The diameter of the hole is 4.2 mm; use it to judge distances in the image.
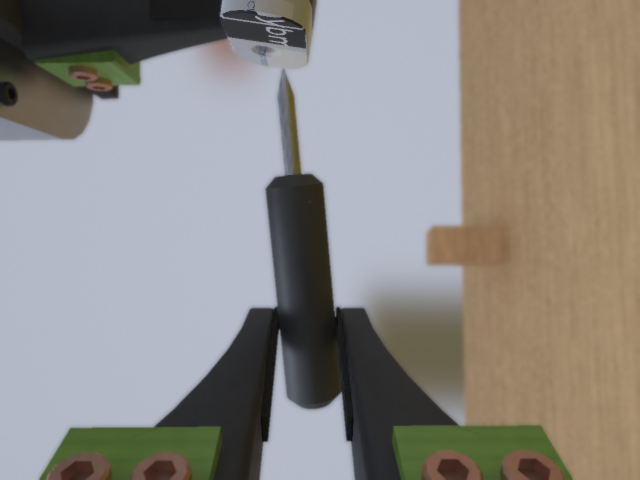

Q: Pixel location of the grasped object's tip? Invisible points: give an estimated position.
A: (283, 68)
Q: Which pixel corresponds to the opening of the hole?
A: (266, 51)
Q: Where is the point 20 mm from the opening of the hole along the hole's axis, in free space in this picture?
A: (251, 160)
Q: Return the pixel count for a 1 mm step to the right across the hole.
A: 5.5
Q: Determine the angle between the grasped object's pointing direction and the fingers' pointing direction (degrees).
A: 75°
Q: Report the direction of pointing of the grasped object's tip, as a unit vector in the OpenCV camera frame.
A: [-0.09, -0.99, -0.12]
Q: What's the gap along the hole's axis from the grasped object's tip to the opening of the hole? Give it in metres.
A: 0.0031 m
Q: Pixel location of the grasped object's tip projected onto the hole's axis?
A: (263, 69)
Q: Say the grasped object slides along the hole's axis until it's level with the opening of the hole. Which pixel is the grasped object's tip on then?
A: (285, 51)
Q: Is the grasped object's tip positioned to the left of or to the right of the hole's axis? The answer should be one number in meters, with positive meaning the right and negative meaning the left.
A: 0.0035
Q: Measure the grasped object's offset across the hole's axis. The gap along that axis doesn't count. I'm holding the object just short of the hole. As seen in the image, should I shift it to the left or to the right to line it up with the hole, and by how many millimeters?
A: To the left, 3.5 mm
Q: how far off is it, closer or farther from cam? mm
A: closer, 2.2 mm
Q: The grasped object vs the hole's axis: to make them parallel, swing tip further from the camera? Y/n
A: yes
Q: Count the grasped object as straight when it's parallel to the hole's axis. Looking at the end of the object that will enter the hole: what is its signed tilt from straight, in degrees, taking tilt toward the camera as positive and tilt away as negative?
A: 4°
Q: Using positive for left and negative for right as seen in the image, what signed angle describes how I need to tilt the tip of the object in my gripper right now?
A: -14°
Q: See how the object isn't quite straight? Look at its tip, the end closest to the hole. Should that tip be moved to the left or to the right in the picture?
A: Right
